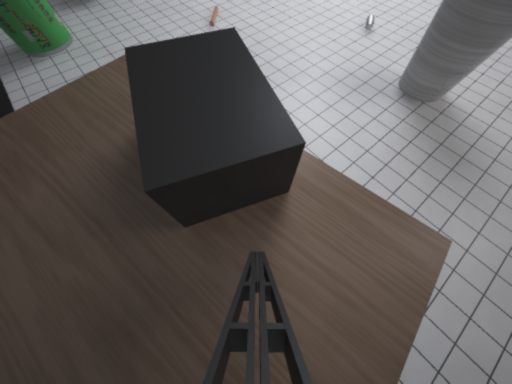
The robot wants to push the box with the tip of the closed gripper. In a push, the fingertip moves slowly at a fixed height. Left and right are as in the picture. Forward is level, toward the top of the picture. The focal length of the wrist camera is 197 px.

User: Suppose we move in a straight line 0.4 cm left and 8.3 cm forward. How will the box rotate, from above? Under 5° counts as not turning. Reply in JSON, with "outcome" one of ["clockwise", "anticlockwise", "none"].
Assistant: {"outcome": "anticlockwise"}

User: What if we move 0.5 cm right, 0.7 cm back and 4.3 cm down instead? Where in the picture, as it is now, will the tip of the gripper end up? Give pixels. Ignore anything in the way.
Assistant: [262, 274]

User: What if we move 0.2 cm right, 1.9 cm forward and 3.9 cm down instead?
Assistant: [259, 238]
